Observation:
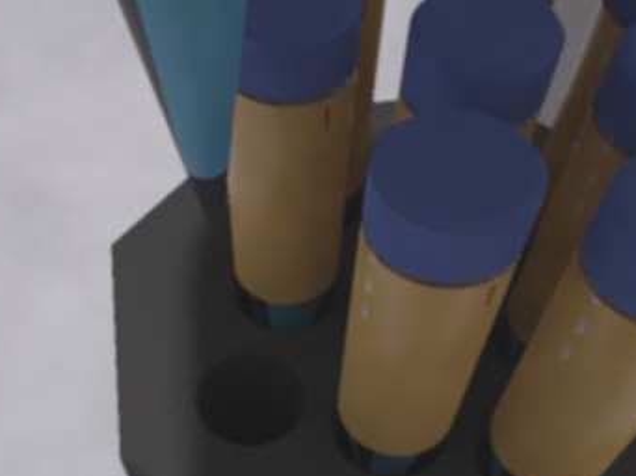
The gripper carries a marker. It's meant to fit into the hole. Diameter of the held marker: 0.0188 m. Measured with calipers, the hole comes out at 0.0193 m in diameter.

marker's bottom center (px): (215, 225)
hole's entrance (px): (251, 395)
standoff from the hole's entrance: 38.8 mm
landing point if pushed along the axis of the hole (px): (232, 384)
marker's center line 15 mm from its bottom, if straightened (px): (205, 128)

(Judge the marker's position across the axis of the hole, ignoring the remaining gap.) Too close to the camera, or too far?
Too far.

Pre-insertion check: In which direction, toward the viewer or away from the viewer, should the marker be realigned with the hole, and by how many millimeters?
Toward the viewer, 2.6 mm
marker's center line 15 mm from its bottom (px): (202, 131)
